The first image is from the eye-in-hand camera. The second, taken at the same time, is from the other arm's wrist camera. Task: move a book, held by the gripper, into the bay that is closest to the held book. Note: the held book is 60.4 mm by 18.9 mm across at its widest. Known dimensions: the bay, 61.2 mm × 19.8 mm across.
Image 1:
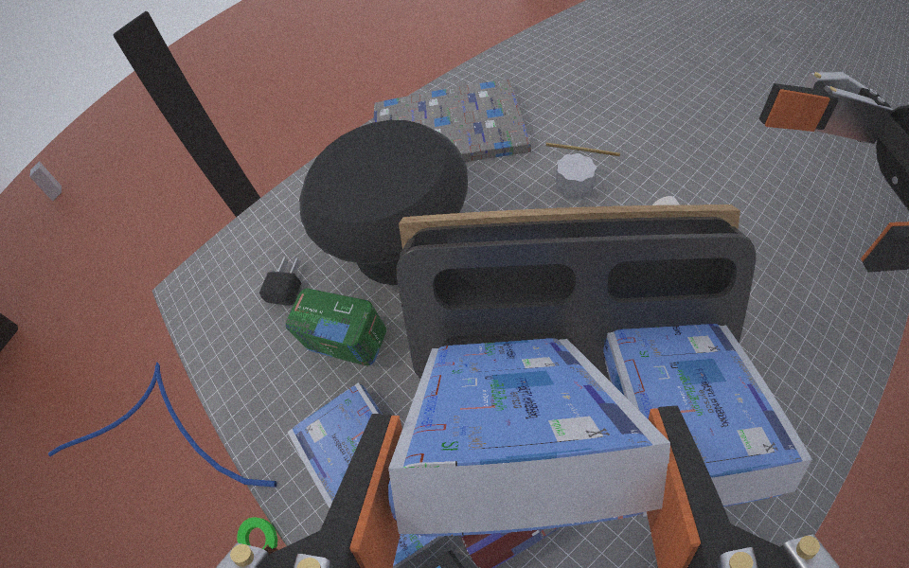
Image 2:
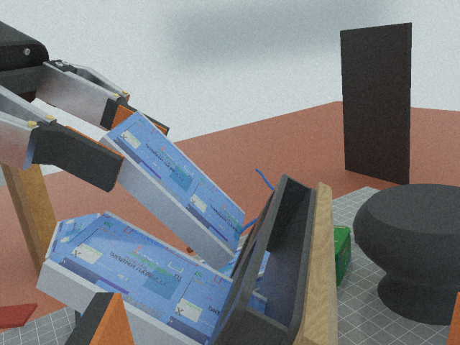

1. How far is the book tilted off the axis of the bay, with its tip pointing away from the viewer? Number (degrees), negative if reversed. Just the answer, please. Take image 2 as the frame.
17

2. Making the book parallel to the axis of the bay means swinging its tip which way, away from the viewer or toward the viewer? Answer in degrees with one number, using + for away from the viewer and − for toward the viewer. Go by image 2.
-17

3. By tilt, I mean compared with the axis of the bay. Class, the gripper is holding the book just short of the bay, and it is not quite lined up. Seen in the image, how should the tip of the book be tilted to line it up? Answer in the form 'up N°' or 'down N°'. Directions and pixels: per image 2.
up 14°

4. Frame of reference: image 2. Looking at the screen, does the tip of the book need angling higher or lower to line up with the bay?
Higher

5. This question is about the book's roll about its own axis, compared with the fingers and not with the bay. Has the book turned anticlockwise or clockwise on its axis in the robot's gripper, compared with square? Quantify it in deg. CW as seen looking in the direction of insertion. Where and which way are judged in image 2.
Anticlockwise, 1°

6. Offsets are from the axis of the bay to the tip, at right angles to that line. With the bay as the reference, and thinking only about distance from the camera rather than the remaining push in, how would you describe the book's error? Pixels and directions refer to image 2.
Further from the camera than the target

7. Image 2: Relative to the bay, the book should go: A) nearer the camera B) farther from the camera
A
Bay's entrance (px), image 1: [508, 352]
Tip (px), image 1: [499, 363]
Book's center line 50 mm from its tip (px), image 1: [509, 401]
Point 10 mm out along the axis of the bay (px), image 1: [507, 365]
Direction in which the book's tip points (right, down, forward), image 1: [0.01, -0.09, 1.00]
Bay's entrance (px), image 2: [243, 250]
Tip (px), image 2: [231, 239]
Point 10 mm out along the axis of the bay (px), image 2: [230, 244]
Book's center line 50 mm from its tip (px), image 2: [181, 191]
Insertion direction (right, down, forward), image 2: [0.88, 0.47, -0.06]
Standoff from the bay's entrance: 11 mm
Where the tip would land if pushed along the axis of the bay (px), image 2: [245, 246]
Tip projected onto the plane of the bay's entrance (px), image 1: [500, 348]

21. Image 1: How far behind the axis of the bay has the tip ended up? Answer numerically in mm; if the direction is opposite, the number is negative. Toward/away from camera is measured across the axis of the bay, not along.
-2
